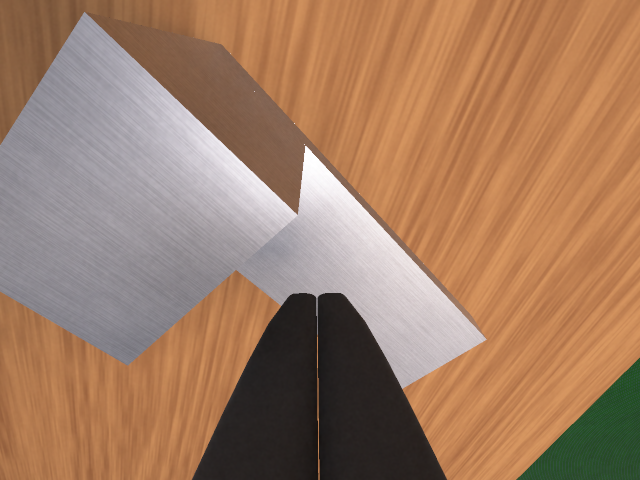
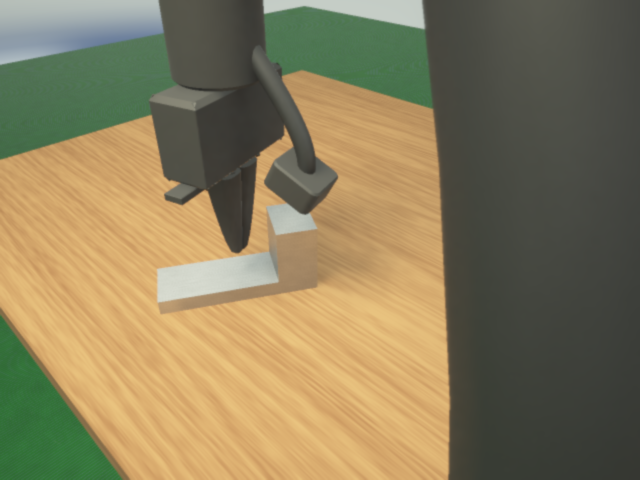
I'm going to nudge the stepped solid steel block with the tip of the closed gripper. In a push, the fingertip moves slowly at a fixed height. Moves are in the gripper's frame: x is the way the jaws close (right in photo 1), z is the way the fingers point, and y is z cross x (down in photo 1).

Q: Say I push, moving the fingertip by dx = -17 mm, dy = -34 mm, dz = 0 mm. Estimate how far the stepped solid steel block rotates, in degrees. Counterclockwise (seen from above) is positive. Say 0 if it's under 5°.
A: 0

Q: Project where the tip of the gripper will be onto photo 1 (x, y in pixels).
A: (239, 186)
